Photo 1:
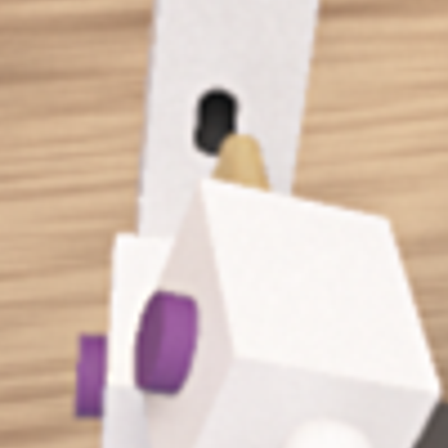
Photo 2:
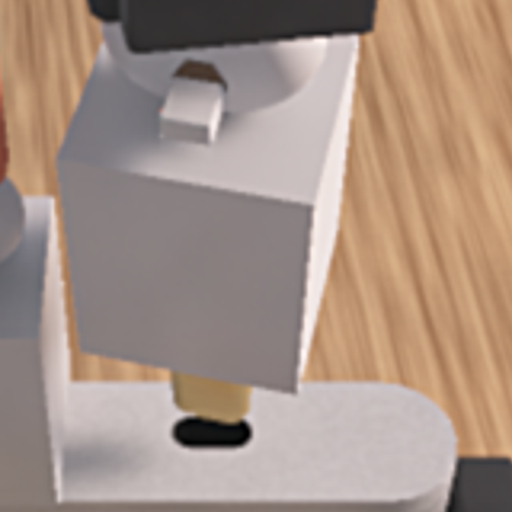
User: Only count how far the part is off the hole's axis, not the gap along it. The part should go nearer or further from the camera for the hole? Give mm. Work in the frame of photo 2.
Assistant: Further, 1.7 mm.
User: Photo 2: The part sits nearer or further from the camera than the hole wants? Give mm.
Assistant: Nearer, 1.7 mm.
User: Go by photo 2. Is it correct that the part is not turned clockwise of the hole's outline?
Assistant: No
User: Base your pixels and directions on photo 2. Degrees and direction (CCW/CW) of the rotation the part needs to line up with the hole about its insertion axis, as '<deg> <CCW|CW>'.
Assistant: 13.8 CCW
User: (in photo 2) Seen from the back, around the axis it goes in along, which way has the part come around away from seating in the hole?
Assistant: Clockwise
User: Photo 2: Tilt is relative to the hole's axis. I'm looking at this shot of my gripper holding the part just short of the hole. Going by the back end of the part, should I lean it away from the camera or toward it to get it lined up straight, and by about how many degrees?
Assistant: Away from the camera, 6.8°
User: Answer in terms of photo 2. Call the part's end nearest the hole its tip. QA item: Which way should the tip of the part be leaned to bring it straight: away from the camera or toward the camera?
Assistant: The tip should be leaned 6.8° toward the camera.
